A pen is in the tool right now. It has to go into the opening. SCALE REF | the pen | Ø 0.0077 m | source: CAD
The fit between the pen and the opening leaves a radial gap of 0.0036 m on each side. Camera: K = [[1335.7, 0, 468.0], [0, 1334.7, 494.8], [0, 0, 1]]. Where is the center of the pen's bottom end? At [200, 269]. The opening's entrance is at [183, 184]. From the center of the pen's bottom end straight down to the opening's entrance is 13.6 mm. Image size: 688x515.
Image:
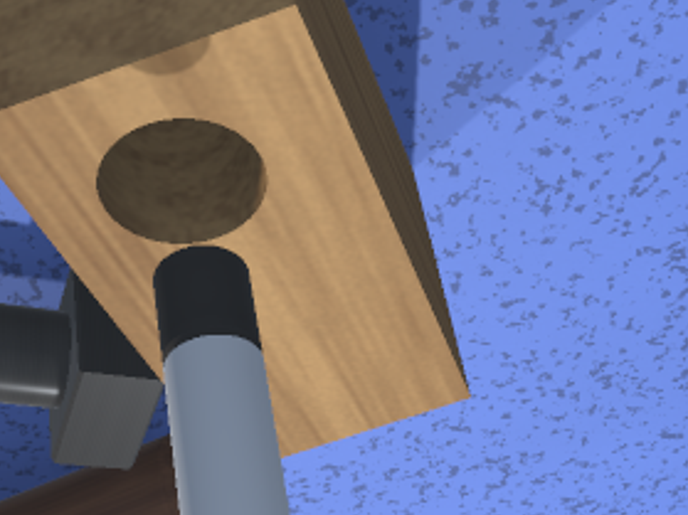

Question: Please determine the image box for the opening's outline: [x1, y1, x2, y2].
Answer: [96, 118, 267, 243]
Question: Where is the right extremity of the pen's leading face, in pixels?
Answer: [235, 266]
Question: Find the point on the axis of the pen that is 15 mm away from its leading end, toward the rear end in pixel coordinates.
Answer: [221, 417]
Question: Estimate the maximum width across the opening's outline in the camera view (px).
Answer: 171 px
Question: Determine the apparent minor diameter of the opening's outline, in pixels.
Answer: 125 px
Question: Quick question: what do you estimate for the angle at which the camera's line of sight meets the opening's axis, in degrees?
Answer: 43 deg
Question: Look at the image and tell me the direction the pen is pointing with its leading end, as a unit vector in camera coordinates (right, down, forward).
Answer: [-0.21, -0.83, 0.52]
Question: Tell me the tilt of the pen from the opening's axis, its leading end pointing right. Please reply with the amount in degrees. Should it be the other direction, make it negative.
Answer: -1
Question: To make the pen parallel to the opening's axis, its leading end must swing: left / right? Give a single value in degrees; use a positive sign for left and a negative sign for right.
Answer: -1
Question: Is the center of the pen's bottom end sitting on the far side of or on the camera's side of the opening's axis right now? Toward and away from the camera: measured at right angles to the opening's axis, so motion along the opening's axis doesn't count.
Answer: Camera's side
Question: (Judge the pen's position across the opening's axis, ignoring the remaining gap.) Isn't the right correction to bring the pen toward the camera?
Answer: No
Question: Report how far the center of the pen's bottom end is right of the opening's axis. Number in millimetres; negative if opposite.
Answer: 1
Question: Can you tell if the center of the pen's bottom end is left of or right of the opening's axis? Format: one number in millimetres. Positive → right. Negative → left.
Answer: 1
